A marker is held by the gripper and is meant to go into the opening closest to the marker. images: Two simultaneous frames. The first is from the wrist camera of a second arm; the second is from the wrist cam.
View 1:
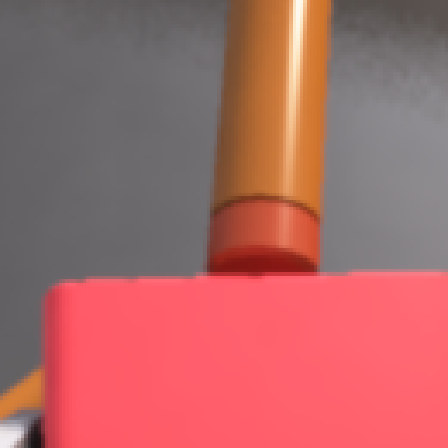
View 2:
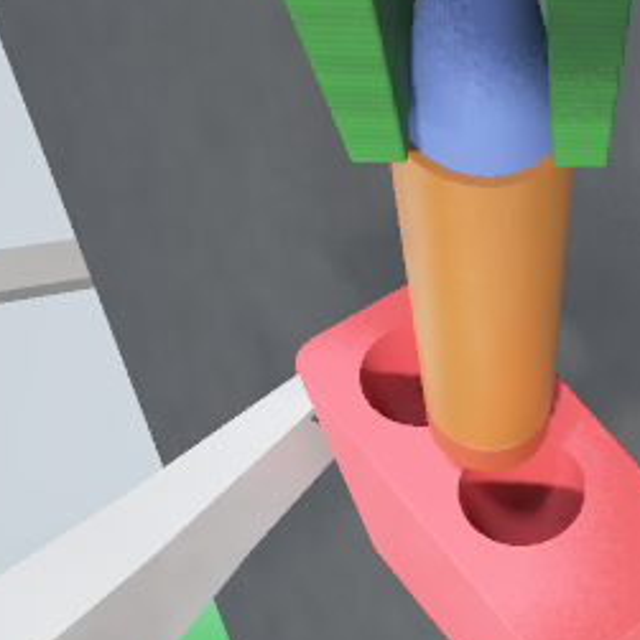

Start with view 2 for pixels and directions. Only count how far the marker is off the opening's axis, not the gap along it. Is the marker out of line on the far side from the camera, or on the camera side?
On the far side from the camera, 7.4 mm.
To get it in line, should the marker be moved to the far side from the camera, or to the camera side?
To the camera side, 7.4 mm.
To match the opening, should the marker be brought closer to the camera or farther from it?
Closer
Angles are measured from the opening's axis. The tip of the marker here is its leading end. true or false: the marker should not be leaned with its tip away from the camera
true
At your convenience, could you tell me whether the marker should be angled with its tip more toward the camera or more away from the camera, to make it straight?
Toward
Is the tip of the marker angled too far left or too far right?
Too far left
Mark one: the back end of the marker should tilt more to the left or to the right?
left
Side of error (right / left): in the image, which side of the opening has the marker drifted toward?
Left
